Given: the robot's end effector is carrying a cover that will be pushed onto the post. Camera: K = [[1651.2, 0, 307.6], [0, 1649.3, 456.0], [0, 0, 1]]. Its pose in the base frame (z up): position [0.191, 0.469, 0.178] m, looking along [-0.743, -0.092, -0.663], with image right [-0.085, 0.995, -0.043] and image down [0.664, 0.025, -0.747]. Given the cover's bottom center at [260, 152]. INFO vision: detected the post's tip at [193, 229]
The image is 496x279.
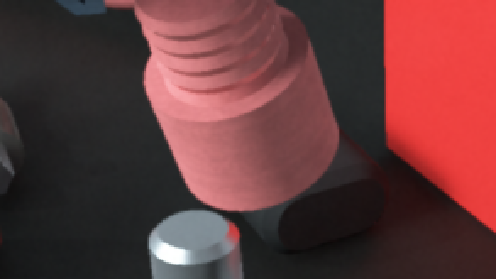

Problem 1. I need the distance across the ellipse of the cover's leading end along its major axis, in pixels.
161
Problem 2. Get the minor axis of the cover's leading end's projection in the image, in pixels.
109
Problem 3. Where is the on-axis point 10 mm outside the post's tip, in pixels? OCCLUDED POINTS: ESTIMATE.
[186, 169]
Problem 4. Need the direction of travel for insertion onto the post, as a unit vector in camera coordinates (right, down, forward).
[0.04, 0.75, 0.66]
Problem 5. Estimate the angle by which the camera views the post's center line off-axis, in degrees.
56.6
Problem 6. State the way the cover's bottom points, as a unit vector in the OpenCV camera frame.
[0.25, 0.56, 0.79]
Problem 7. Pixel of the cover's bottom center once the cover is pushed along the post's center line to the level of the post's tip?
[265, 217]
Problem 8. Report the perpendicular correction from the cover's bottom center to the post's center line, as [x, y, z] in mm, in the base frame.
[3.3, -10.1, 0.0]
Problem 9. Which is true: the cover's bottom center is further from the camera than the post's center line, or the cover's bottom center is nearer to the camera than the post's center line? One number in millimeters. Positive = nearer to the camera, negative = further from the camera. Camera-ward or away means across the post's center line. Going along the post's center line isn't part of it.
-1.5
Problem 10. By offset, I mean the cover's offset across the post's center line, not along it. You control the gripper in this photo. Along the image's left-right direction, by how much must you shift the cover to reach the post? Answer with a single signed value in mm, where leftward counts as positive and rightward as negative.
+10.5 mm
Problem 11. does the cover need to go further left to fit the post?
yes
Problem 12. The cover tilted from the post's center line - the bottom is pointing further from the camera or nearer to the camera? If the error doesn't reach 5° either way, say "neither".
further
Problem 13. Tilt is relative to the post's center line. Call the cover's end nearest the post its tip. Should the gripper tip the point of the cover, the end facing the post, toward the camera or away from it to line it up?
Toward the camera
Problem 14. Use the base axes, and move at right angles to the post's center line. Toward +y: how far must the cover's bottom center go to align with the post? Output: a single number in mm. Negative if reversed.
-10.1
